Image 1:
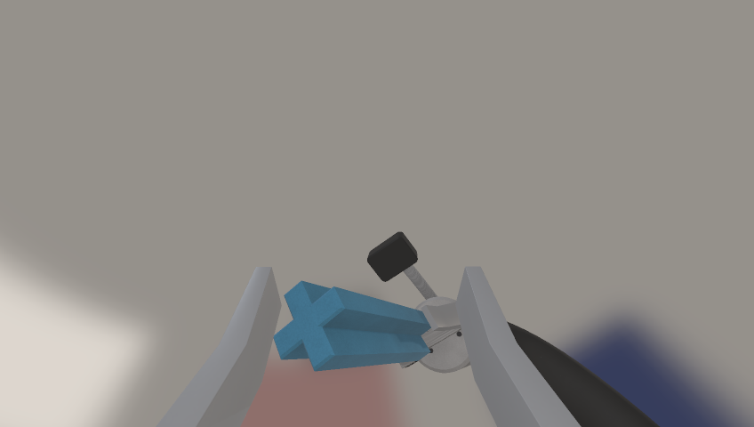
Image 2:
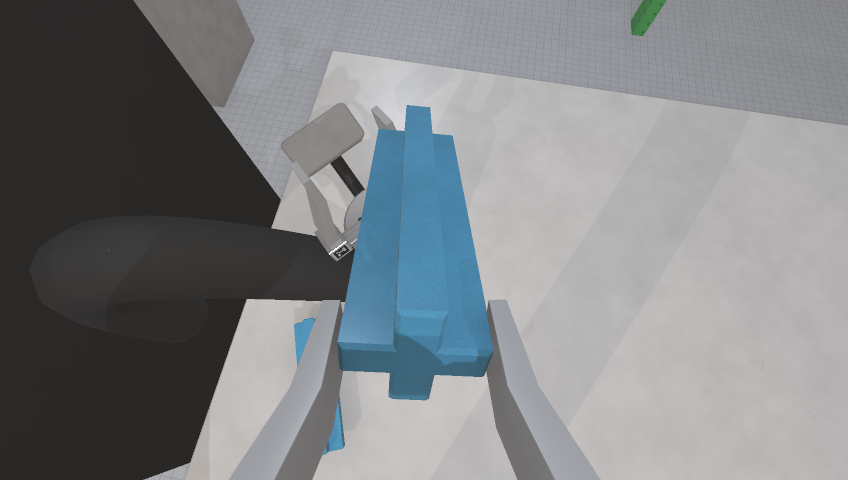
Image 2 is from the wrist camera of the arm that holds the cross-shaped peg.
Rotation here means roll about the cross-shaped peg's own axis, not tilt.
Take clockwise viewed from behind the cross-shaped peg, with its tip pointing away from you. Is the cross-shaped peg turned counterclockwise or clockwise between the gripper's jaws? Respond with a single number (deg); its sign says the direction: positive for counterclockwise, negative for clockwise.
-5
